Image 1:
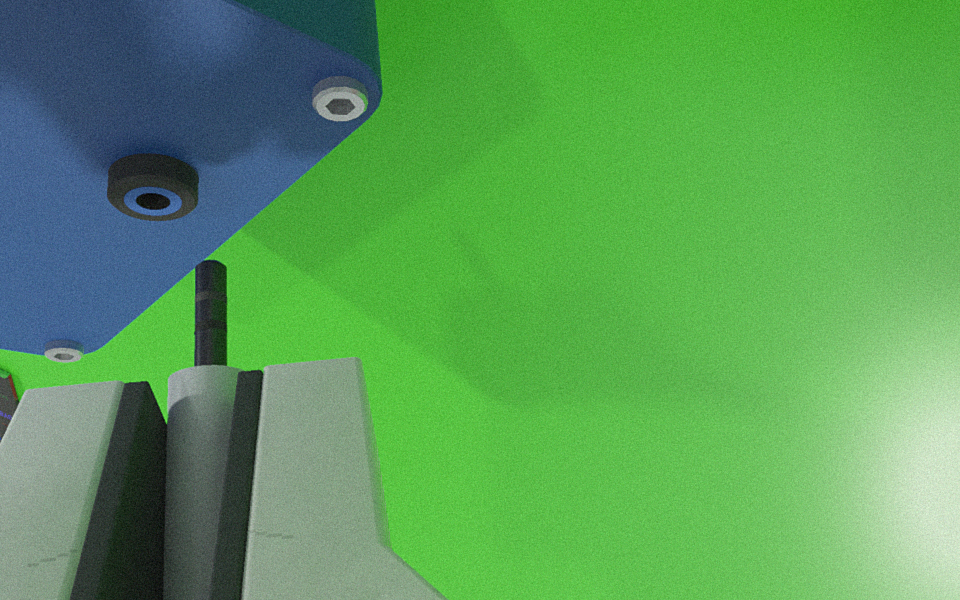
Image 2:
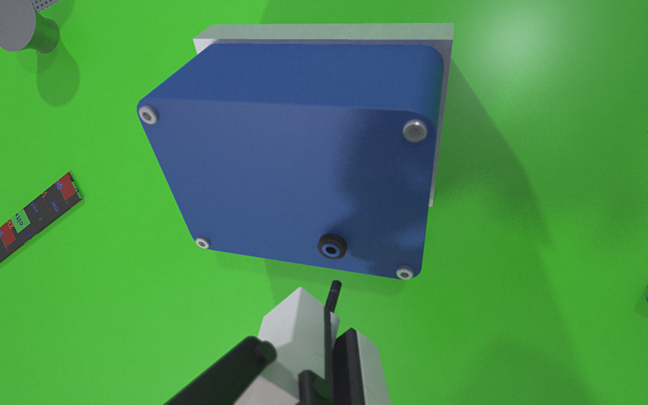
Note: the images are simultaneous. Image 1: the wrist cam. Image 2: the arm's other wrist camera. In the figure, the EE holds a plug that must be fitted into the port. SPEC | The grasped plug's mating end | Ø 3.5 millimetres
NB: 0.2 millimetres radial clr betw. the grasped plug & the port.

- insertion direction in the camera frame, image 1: [-0.11, -0.90, 0.41]
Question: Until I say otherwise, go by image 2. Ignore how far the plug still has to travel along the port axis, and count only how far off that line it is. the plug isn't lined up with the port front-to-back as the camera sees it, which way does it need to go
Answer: forward, toward the camera
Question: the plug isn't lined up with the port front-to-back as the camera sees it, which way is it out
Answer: back, away from the camera
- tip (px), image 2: (337, 282)
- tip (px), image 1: (211, 264)
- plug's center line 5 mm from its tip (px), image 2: (333, 294)
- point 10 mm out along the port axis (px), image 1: (149, 277)
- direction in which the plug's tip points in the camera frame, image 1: [-0.12, -0.91, 0.40]
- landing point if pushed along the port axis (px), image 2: (343, 262)
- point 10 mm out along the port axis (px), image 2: (323, 272)
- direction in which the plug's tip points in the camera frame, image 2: [0.26, -0.66, 0.70]
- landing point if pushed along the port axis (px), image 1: (211, 198)
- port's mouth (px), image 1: (153, 201)
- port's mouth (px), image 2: (330, 250)
